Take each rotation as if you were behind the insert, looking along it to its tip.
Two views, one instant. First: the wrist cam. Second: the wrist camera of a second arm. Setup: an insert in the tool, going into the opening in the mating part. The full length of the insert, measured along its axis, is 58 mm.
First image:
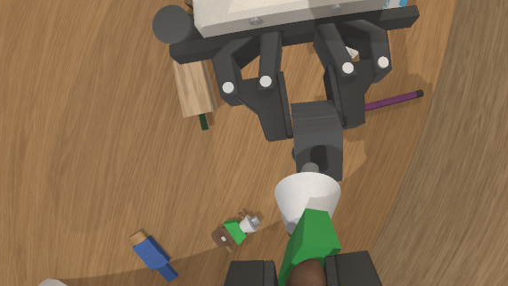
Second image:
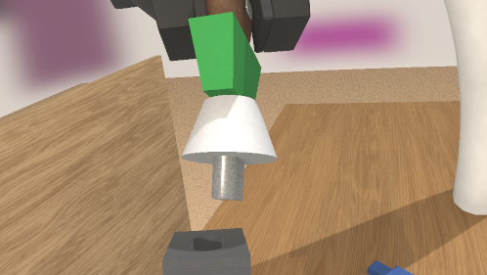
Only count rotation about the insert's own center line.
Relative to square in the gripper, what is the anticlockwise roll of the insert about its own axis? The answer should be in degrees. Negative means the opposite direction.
-16
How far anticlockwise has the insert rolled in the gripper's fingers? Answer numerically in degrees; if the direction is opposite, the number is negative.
-16
